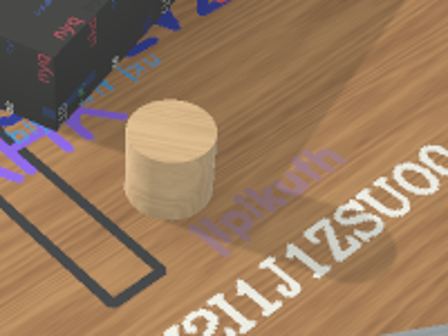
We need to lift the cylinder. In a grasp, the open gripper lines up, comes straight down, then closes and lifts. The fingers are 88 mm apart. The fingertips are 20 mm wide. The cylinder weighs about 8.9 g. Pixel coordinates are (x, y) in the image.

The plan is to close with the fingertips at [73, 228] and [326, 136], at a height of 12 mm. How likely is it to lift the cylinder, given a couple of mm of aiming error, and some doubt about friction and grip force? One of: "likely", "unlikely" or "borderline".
likely
